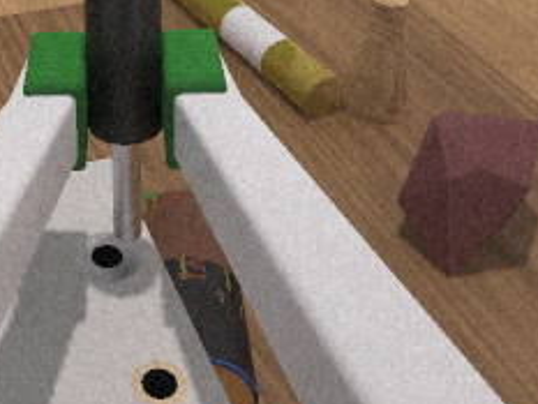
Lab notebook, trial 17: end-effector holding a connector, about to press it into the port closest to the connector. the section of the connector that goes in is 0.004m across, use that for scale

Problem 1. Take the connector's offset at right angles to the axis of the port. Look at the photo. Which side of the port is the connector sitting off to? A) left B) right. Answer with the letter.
B

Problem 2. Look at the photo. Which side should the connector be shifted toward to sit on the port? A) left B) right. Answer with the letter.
A

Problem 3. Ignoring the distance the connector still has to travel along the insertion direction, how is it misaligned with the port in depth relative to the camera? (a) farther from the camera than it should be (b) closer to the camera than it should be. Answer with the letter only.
a

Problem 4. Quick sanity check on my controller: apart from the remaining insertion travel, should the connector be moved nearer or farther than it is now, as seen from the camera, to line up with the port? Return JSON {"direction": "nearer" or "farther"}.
{"direction": "nearer"}

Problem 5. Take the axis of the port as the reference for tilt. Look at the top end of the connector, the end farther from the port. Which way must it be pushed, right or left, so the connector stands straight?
Right

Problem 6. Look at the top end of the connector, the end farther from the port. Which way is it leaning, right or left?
Left

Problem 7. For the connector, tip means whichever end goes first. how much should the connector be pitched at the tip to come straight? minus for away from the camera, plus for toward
-6°
